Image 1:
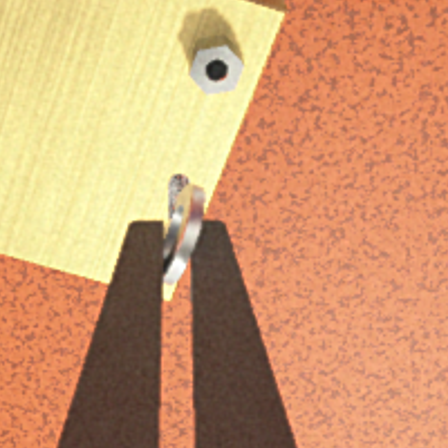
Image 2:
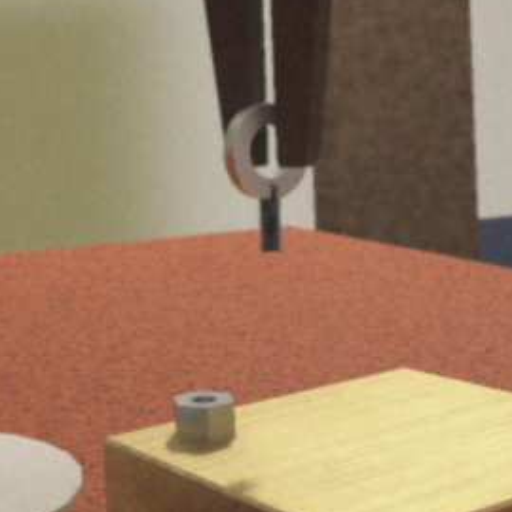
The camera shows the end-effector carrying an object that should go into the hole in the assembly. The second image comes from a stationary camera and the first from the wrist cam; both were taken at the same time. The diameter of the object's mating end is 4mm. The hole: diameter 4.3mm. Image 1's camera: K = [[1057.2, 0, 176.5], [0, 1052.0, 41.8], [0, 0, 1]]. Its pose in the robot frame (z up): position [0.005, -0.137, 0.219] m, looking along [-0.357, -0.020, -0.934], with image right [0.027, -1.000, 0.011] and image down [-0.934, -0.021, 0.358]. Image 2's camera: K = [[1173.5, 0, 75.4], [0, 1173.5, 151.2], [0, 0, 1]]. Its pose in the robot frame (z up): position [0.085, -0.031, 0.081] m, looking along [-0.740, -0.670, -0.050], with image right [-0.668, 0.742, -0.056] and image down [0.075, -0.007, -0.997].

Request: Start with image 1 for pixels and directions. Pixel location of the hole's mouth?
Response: [216, 70]
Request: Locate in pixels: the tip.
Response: [179, 182]
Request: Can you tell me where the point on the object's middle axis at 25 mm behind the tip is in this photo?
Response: [179, 258]
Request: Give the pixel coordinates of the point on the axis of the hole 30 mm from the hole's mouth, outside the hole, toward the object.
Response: [224, 138]
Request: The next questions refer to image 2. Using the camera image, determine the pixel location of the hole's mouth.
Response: [203, 399]
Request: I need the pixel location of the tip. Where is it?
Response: [271, 251]
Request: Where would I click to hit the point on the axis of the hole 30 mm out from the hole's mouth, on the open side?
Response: [194, 224]
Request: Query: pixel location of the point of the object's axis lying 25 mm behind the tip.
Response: [265, 106]
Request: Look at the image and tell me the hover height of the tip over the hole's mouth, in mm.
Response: 24.1 mm
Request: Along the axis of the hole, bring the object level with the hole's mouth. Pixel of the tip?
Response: [277, 388]
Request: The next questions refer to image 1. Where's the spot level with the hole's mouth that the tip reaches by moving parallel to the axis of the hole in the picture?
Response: [177, 124]
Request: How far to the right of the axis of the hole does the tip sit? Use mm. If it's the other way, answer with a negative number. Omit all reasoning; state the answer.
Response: -8.4
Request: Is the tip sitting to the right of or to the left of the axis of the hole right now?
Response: Left
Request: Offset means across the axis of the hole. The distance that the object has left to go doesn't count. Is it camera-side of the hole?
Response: No.
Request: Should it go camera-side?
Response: Yes.
